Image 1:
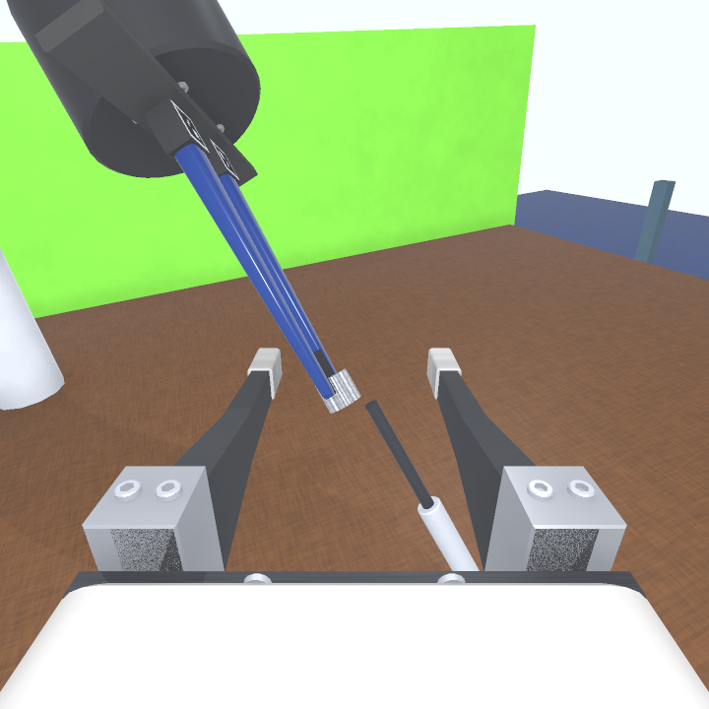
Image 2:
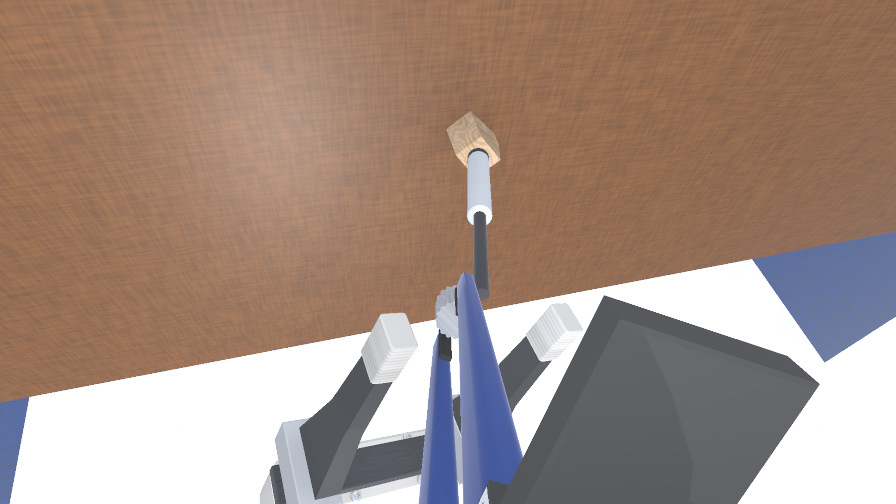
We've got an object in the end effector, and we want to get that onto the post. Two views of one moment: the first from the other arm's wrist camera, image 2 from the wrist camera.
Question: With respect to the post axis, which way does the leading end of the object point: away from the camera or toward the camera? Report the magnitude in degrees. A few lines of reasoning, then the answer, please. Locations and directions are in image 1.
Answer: Leading end at x=345, y=404
10 mm back along its center line: x=334, y=384
If it were straight, that would be at x=334, y=385
The difference has a component of 1.7 px away from the camera
At about 0.7 px/mm, that's 1.7 / 0.7 = 2.4 mm
Its tail end leans asin(2.4 / 10) = 14° that way, so its leading end points toward the camera
So: 14° toward
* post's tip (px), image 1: x=371, y=403
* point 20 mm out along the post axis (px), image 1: x=349, y=365
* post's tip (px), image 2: x=481, y=294
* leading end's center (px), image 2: x=456, y=303
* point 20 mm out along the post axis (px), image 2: x=482, y=330
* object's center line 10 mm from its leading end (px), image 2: x=456, y=315
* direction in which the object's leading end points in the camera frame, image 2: [-0.01, -0.35, 0.94]
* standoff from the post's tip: 6.1 mm
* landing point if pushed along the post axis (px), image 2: x=456, y=293
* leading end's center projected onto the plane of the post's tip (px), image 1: x=352, y=416
